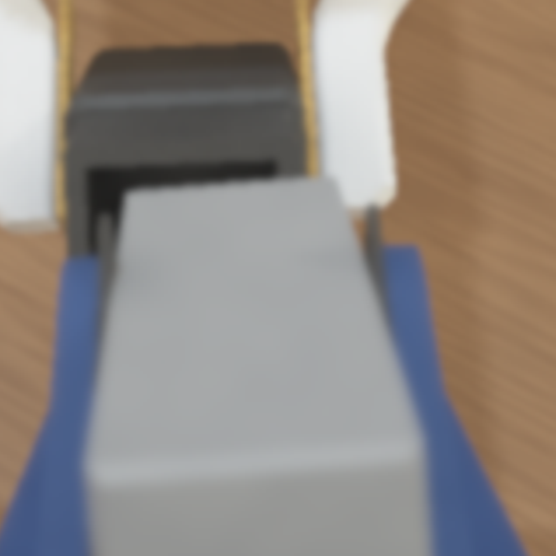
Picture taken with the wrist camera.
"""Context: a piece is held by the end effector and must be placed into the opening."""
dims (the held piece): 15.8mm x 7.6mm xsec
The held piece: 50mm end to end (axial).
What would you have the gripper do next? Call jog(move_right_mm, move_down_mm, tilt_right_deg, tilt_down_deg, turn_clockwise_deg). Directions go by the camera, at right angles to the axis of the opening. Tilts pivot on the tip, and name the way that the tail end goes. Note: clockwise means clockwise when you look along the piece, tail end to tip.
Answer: jog(-4.5, 4.4, -1, -2, 2)

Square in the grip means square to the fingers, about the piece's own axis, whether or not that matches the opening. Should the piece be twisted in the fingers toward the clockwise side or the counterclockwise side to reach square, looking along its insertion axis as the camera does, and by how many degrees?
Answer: the clockwise side, 2 degrees
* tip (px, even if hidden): (235, 230)
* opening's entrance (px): (182, 213)
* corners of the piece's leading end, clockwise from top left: (138, 198), (326, 183), (332, 262), (144, 277)
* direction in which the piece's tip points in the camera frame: [-0.01, -0.08, 1.00]

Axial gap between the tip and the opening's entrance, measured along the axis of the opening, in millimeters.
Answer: Hard to tell from nearly end-on: about 15 to 31 mm. A look from the side would settle it.
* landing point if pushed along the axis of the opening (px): (233, 165)
